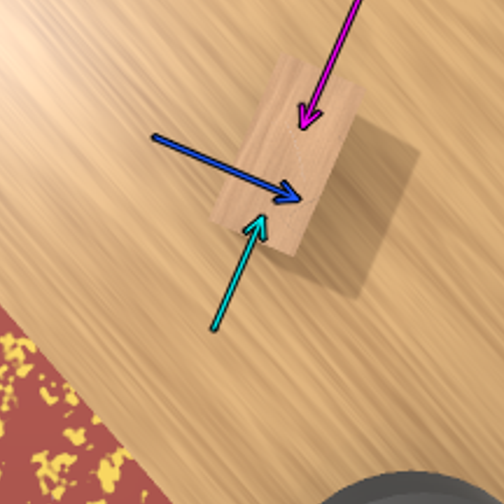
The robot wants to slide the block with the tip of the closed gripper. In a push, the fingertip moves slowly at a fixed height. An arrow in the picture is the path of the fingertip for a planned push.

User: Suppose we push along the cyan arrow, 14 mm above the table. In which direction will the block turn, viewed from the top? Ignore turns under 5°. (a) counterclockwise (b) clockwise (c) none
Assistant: c
